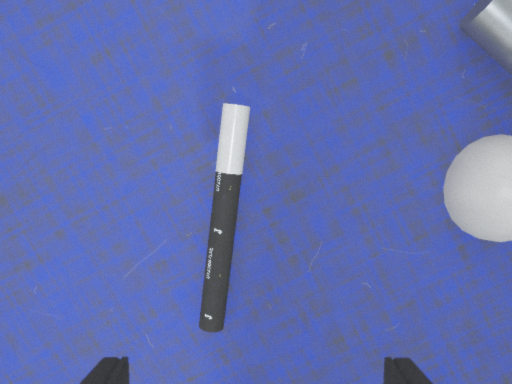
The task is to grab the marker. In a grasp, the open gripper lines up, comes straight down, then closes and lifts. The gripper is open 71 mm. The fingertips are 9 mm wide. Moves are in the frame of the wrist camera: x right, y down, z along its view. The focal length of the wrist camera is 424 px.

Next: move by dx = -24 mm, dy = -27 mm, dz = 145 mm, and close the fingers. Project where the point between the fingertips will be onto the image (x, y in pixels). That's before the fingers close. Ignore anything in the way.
(218, 229)

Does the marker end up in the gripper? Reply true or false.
true

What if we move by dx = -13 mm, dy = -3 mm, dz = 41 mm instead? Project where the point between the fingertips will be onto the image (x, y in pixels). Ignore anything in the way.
(221, 317)

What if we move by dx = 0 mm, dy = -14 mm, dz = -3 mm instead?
(256, 325)

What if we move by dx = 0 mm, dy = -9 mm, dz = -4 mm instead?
(256, 343)

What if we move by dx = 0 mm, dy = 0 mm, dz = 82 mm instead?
(256, 297)

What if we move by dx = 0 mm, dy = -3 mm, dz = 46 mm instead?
(255, 314)
